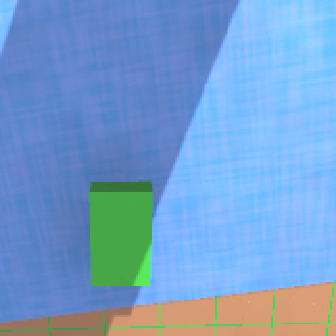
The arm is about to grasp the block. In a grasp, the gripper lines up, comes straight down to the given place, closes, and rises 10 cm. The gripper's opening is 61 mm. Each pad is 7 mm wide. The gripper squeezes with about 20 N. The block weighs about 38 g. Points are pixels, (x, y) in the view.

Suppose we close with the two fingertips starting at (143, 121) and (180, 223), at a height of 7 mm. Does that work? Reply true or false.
false
